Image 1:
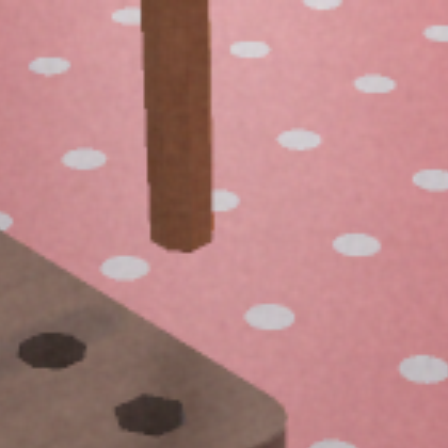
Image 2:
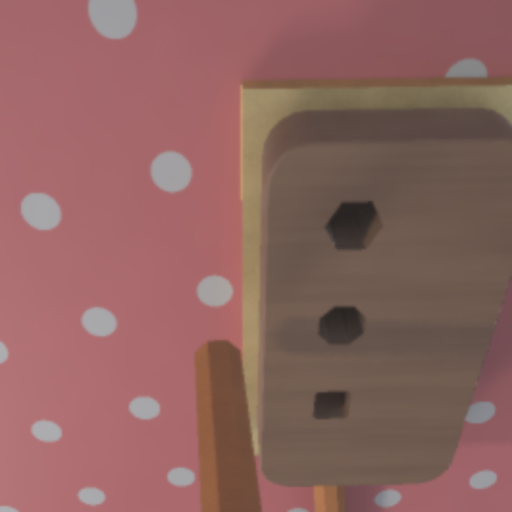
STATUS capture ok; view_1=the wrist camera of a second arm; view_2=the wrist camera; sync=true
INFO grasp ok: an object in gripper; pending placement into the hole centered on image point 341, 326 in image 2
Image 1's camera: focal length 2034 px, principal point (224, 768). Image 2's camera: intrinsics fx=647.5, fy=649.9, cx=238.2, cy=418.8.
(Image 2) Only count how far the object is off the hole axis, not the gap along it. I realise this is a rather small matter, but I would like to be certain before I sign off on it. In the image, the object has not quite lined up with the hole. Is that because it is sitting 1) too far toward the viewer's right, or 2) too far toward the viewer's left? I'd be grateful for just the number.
2
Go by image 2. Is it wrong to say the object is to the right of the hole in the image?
Yes
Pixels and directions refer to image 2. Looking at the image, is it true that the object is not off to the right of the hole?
Yes
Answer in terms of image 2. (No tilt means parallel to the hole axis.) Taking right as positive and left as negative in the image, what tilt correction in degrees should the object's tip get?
3°
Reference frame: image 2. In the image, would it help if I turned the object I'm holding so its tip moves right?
Yes
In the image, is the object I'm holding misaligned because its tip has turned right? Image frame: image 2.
No
